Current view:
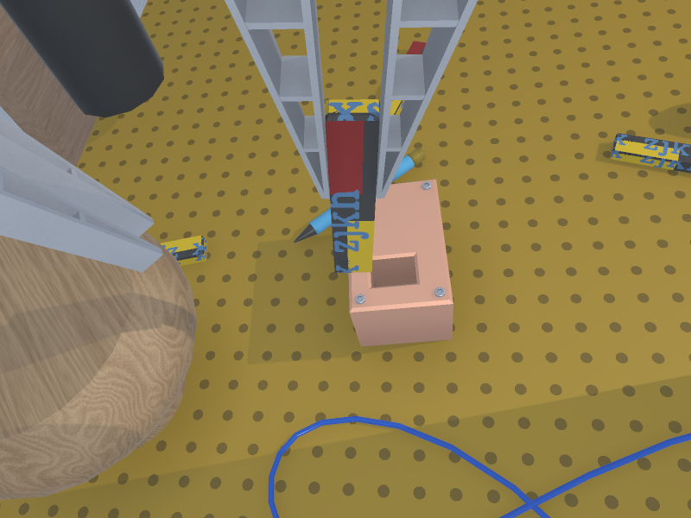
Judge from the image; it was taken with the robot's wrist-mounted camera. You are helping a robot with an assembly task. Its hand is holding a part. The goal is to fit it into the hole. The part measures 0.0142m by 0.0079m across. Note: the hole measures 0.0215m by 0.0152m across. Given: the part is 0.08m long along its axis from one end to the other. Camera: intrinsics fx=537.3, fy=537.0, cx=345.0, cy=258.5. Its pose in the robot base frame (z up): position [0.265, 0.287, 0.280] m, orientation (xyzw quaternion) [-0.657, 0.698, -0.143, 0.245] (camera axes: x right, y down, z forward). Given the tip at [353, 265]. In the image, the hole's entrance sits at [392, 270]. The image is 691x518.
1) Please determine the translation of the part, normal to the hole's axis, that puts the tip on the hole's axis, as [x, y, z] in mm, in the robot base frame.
[22.9, -13.1, 0.0]
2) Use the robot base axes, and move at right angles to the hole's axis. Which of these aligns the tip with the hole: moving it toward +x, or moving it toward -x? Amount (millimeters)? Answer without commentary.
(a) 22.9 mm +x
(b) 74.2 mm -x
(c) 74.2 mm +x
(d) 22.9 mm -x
a
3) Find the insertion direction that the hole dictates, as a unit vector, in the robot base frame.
[0.00, 0.00, -1.00]
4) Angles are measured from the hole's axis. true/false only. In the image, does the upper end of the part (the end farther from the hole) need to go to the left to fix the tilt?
true
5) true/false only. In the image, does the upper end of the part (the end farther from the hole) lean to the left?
false
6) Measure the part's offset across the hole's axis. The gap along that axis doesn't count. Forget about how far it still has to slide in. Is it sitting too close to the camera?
Yes
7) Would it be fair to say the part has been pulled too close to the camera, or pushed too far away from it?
pulled
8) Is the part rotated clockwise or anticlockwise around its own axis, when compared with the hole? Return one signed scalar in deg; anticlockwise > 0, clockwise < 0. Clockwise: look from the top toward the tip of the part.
-1
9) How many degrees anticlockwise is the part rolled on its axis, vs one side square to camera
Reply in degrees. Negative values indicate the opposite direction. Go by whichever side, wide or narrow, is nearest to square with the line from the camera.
0
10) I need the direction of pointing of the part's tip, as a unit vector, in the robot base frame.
[0.00, 0.14, -0.99]
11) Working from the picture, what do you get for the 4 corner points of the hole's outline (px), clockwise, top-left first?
[369, 258], [414, 254], [416, 281], [371, 286]
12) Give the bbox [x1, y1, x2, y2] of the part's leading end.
[337, 258, 369, 271]
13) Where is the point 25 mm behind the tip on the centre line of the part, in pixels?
[353, 227]
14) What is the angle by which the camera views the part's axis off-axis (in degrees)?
31°
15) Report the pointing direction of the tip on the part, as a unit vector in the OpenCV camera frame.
[0.02, 0.53, 0.85]
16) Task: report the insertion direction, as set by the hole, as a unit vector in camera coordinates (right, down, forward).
[0.16, 0.52, 0.84]
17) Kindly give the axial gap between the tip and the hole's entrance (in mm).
45.3 mm
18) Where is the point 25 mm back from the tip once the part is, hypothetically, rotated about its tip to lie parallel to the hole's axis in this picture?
[343, 228]
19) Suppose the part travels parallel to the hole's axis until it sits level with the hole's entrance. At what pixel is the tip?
[367, 315]
